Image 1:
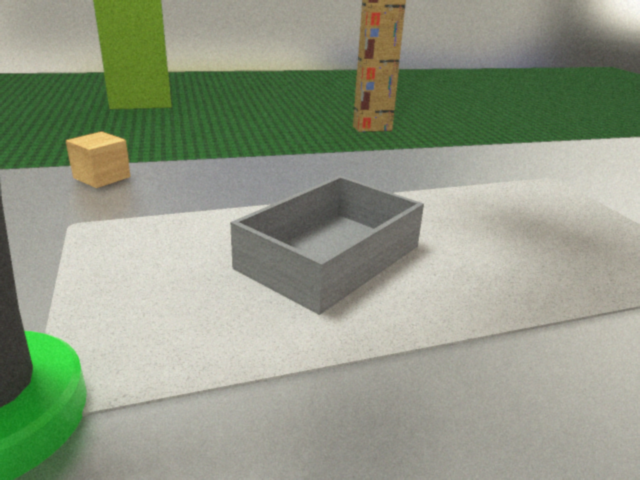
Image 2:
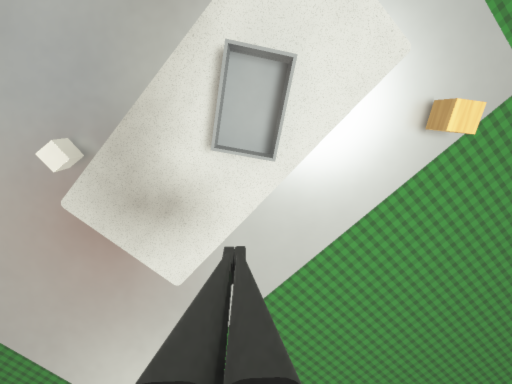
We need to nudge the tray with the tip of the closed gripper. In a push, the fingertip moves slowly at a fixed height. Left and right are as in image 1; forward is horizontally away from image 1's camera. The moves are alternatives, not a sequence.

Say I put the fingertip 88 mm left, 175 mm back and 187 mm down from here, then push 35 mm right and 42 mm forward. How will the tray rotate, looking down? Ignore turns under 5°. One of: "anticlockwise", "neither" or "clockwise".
anticlockwise

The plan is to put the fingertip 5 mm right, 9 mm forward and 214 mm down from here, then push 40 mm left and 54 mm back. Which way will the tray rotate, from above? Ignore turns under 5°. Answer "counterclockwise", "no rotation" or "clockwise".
no rotation

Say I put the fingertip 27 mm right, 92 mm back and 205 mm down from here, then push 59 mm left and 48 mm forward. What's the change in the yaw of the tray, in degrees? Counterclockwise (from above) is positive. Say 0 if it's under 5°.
30

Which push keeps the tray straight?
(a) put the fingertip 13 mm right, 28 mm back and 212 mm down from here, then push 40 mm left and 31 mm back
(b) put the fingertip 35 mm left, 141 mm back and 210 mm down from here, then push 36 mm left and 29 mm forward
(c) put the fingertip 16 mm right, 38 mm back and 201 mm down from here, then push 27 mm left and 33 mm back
(a)

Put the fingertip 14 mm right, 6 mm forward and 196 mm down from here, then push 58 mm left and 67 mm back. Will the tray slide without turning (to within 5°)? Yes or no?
Yes

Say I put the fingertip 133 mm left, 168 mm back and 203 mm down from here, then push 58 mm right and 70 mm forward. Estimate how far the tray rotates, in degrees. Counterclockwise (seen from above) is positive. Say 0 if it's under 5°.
0

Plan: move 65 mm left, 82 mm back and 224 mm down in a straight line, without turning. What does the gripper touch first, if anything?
The tray

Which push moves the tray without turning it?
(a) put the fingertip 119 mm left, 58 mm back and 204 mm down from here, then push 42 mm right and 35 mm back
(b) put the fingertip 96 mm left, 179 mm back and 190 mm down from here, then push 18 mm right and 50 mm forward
(b)

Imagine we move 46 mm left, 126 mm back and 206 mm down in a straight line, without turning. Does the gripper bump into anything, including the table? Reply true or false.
true

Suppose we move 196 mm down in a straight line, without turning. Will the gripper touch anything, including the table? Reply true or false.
false

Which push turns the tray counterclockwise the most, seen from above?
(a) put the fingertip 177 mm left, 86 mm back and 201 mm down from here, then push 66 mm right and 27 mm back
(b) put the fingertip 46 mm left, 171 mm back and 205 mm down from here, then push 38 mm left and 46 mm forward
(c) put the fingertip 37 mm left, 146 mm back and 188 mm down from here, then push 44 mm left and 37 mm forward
(a)

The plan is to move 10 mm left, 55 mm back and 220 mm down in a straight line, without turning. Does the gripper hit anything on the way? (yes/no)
yes
